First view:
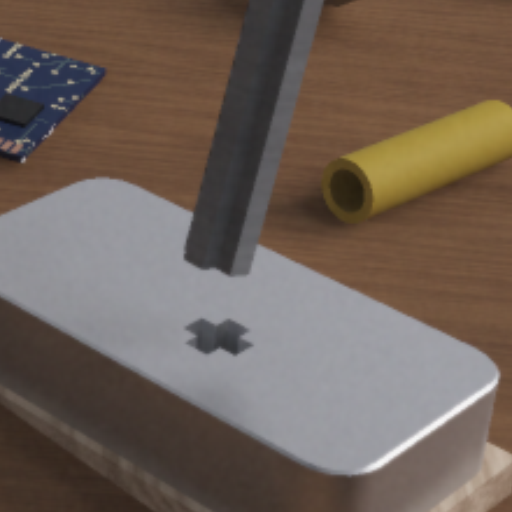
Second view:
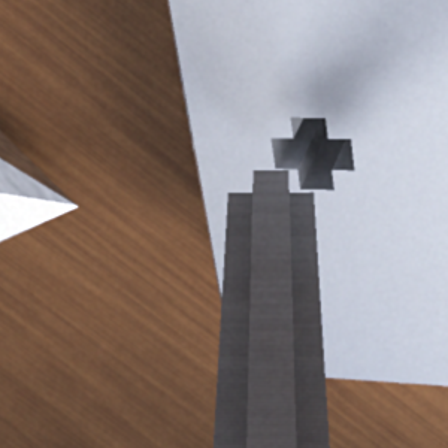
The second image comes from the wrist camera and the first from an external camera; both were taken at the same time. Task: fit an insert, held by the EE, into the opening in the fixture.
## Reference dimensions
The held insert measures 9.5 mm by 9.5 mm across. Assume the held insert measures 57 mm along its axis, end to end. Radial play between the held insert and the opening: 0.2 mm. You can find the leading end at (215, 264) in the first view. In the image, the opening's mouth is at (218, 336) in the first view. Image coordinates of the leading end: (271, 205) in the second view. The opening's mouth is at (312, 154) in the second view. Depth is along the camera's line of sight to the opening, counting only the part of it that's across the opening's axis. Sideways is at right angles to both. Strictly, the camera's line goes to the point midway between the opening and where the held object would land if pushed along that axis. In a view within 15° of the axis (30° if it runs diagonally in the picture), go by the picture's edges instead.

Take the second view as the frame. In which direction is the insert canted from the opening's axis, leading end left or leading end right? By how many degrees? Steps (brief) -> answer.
Leading end at (271, 205)
30 mm back along its center line: (271, 373)
If it were straight, that would be at (185, 377)
The difference has a component of 75.1 px right
At about 10.94 px/mm, that's 75.1 / 10.94 = 6.9 mm
Its back end leans asin(6.9 / 30) = 13° that way, so its leading end points left
Answer: Left, 13°
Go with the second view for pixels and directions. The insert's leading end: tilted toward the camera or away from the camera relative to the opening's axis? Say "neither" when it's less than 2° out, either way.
Away
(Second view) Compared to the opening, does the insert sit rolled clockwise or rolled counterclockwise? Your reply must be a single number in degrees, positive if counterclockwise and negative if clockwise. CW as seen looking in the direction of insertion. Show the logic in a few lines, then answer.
Across its leading end, its midline runs from (228, 206) to (313, 205)
Matched to the opening, that would run from (228, 210) to (313, 201)
So it's rolled about 7° clockwise
Answer: -7
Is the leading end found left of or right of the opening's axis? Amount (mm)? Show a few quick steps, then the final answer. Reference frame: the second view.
Leading end at (271, 205), opening at (312, 154)
Gap along the axis ≈ 12.5 mm
Pushed straight in, it lands at (298, 150)
Its miss has a component of 14.3 px left
Scale that way ≈ 8.34 px/mm
Offset = 14.3 / 8.34 = 1.7 mm
Answer: Left, 1.7 mm
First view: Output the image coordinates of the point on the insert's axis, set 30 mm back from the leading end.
(270, 60)
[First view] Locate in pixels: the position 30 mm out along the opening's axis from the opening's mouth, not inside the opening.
(237, 150)
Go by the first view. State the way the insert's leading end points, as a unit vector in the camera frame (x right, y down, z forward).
[-0.23, 0.93, 0.27]
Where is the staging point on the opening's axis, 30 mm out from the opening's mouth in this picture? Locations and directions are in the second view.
(242, 302)
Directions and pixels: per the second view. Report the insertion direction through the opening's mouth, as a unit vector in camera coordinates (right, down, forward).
[0.24, -0.48, 0.84]
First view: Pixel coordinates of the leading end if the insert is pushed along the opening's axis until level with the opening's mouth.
(208, 339)
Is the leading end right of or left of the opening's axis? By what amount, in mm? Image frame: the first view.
Left, 1.4 mm
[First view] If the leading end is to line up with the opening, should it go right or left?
Right
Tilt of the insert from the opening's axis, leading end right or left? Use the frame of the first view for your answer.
Left
